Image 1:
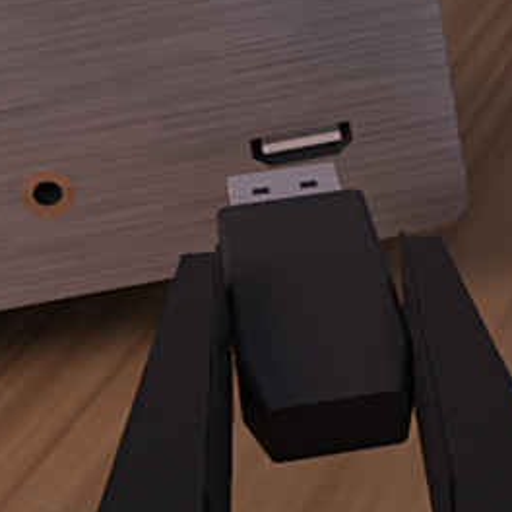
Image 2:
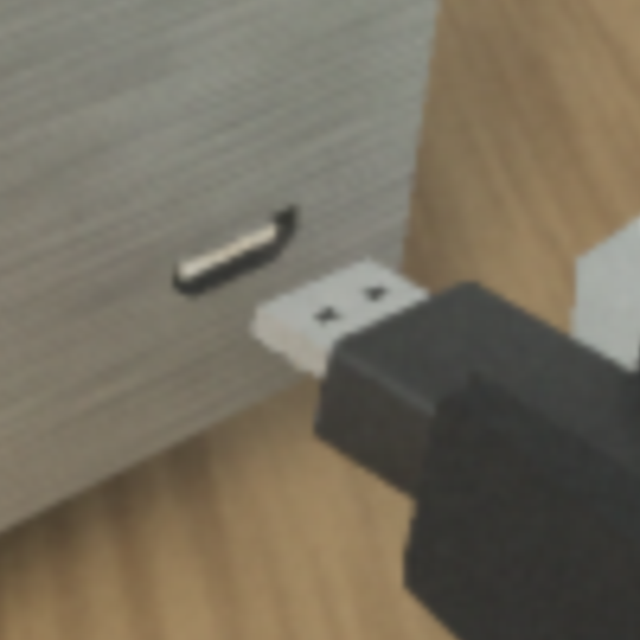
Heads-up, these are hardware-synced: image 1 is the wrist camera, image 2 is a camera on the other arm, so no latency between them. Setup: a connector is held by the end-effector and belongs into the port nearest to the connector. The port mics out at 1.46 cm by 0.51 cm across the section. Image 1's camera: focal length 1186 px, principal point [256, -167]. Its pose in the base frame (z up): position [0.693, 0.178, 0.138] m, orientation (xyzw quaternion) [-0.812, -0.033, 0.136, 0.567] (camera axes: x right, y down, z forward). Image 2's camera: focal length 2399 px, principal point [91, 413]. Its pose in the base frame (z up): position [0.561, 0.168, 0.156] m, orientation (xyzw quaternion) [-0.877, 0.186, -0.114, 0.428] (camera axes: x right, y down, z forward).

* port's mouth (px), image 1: [301, 145]
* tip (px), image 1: [281, 182]
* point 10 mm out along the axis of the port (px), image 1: [308, 187]
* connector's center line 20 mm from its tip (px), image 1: [305, 285]
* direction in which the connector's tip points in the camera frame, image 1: [-0.12, -0.32, 0.94]
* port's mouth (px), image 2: [236, 255]
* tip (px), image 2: [307, 304]
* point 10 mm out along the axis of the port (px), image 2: [316, 308]
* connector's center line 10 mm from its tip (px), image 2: [400, 360]
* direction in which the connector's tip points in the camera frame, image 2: [-0.70, -0.48, 0.54]
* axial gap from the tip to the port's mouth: 11.8 mm
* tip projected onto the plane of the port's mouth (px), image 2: [210, 240]
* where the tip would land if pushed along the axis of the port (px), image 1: [275, 132]
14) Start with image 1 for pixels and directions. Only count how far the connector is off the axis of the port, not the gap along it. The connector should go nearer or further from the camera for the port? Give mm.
Further, 2.6 mm.
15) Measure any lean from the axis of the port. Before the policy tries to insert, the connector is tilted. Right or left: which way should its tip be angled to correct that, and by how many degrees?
Right, 4 degrees
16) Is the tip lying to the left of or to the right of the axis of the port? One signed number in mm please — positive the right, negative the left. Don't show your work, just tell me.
-3.5
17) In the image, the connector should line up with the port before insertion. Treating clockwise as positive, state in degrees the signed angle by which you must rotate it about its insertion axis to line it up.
-6°
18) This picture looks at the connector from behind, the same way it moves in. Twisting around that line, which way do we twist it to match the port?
Counterclockwise.
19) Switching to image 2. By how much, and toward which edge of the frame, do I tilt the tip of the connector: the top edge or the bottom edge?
2° toward the top edge
